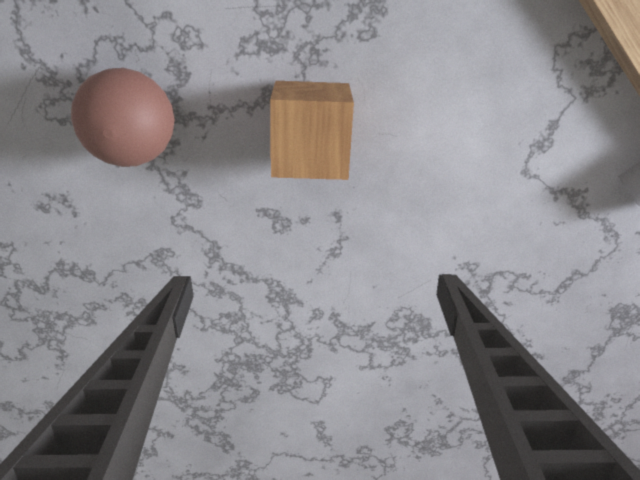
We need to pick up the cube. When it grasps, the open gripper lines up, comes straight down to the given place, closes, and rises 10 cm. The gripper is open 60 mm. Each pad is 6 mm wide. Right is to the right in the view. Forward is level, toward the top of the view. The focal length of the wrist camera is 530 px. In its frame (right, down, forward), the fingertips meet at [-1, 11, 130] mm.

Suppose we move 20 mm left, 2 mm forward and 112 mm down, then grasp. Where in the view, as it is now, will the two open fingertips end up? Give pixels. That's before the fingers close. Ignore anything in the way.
[195, 133] and [336, 133]

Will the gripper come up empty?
Yes

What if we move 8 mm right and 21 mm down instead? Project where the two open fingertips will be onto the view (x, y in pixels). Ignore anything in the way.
[236, 243] and [451, 242]

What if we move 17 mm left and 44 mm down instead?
[165, 207] and [354, 206]
